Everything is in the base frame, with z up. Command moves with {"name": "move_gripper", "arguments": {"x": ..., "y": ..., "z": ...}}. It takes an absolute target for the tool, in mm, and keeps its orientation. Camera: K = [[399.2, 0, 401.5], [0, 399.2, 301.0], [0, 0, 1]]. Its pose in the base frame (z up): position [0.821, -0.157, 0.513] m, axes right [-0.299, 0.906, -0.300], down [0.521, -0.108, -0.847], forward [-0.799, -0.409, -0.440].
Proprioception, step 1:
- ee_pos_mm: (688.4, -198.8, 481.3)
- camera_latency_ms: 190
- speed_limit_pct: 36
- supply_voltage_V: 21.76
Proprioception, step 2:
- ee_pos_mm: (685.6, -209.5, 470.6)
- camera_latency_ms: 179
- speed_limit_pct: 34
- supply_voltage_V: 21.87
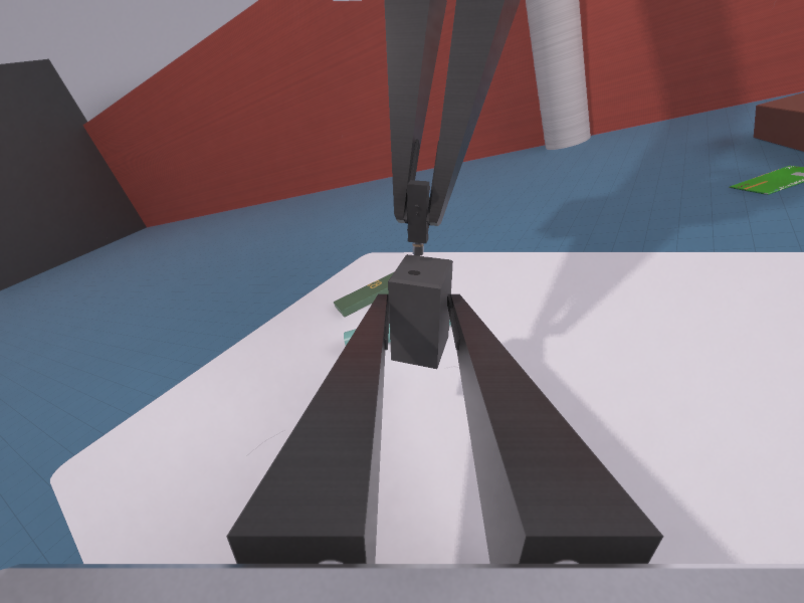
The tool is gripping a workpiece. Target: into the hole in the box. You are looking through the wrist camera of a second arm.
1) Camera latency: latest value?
179 ms
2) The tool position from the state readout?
(685.6, -209.5, 470.6)
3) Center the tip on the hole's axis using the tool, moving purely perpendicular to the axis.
{"name": "move_gripper", "arguments": {"x": 695.6, "y": -208.2, "z": 470.2}}
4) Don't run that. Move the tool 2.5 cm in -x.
{"name": "move_gripper", "arguments": {"x": 660.6, "y": -209.5, "z": 470.6}}
